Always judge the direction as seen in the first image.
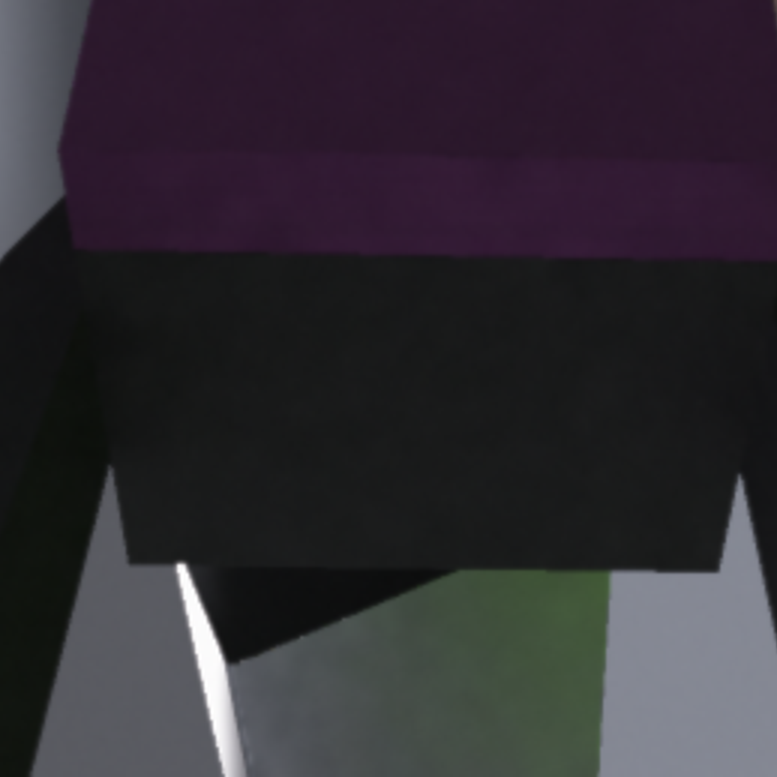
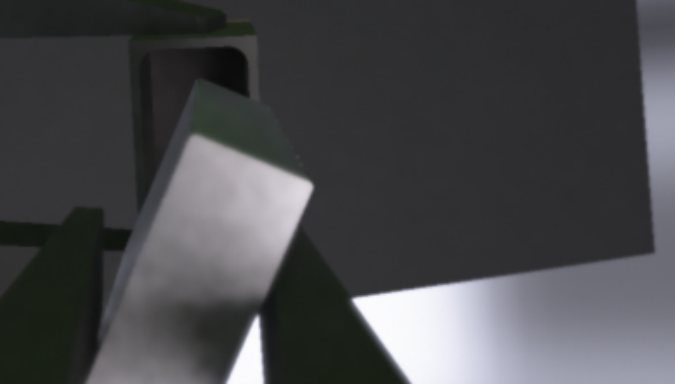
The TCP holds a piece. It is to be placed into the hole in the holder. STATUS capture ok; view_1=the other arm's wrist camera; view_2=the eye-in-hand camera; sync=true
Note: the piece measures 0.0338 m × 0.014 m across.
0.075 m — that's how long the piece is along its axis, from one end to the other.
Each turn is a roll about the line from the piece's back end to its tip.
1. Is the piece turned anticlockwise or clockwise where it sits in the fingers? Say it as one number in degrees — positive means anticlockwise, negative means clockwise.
21
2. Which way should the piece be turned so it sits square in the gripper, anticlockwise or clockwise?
clockwise
